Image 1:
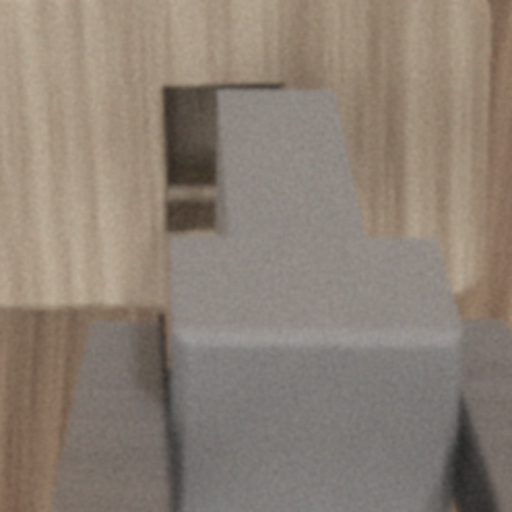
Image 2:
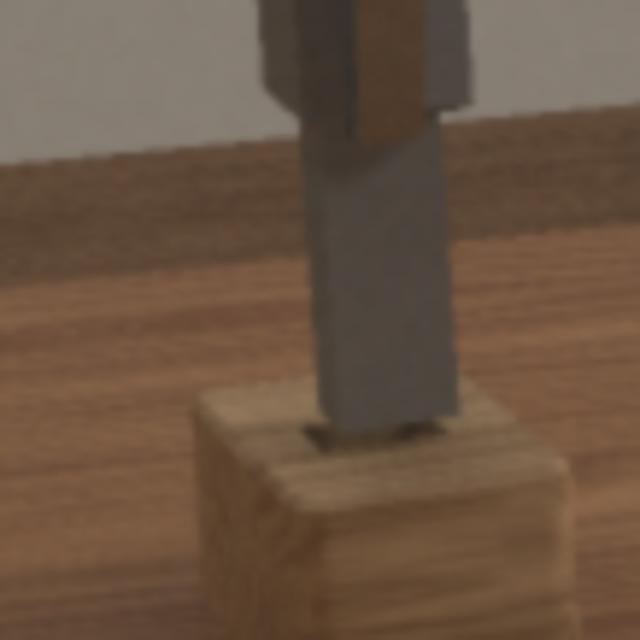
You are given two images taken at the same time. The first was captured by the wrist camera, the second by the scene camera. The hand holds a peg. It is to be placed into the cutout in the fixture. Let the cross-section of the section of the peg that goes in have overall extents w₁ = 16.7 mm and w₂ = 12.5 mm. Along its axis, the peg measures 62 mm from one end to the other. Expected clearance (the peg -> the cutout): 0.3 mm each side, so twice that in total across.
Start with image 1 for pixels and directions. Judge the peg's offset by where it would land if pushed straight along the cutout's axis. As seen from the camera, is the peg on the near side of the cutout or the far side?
near
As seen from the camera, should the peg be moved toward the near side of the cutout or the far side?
far
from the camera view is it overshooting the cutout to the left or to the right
to the right
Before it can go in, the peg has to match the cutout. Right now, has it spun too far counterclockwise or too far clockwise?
clockwise
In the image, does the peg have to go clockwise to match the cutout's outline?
No.
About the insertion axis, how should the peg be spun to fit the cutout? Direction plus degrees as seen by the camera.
CCW 1.8°
